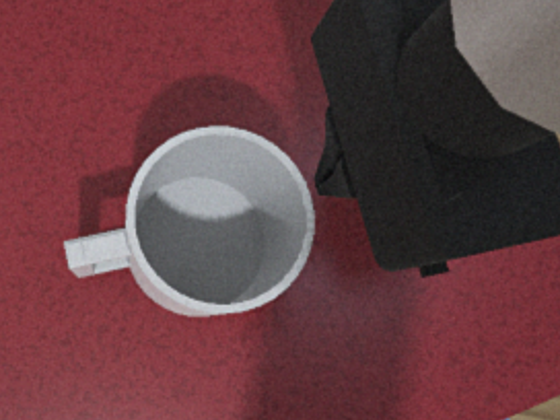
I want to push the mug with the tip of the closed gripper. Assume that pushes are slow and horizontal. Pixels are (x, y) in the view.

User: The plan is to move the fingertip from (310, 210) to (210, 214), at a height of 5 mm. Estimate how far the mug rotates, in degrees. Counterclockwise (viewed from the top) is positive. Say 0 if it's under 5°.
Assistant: 12
